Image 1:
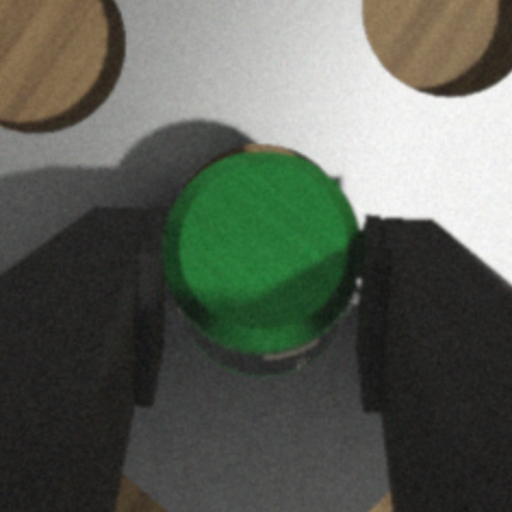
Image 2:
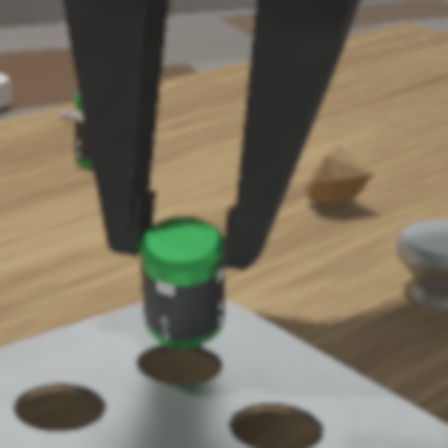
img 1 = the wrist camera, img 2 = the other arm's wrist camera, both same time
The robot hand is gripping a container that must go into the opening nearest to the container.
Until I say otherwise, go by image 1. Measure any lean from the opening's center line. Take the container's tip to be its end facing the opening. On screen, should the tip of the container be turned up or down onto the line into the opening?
up
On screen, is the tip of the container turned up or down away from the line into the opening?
down
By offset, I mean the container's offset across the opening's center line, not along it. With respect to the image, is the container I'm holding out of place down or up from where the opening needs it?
down
